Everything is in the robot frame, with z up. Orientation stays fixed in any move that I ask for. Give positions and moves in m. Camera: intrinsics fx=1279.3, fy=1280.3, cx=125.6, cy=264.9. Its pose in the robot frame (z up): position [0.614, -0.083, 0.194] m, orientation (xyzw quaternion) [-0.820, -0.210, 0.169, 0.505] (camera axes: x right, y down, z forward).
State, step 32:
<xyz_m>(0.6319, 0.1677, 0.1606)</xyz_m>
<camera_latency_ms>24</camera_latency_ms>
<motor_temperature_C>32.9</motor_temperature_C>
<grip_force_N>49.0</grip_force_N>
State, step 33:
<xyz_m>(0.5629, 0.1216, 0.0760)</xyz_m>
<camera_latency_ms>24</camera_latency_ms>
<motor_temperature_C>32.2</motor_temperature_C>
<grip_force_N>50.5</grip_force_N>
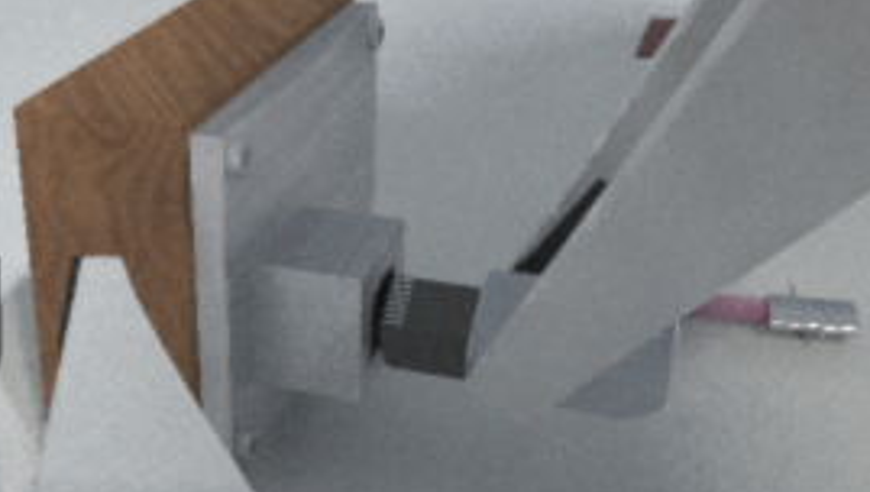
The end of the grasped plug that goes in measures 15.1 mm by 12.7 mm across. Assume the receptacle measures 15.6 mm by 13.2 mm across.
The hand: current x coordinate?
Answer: 0.5629

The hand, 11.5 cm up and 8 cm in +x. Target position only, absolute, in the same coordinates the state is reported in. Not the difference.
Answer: (0.6429, 0.1216, 0.1910)
